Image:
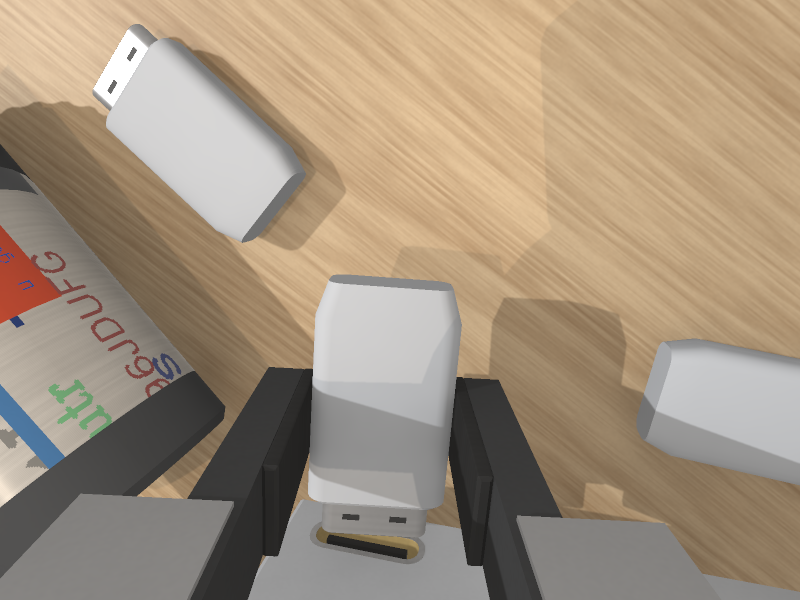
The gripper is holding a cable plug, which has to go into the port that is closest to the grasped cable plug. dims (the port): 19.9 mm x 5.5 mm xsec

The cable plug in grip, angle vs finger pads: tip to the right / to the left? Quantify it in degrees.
1° left
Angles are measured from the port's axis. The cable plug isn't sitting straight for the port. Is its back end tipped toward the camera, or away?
Away
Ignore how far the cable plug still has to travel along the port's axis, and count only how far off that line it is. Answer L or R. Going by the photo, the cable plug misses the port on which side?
R
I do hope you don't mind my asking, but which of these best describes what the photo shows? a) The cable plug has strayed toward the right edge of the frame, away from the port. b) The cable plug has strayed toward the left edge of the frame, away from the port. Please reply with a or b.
a
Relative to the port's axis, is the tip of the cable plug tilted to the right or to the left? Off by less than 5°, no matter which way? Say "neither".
neither
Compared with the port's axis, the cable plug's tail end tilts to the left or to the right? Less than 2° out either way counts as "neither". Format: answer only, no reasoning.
neither
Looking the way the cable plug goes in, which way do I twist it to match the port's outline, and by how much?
Clockwise, 12°
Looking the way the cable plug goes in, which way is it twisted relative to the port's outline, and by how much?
Counterclockwise, 12°
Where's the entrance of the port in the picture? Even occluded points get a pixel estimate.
(367, 541)
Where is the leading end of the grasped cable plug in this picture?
(373, 527)
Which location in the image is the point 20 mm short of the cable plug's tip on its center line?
(380, 429)
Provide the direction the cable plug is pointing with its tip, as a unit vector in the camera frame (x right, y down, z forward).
[-0.08, 0.97, 0.21]
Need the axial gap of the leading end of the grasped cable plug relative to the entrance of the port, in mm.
3.3
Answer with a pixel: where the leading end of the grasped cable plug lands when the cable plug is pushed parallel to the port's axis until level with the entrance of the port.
(372, 542)
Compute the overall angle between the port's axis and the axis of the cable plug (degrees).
3
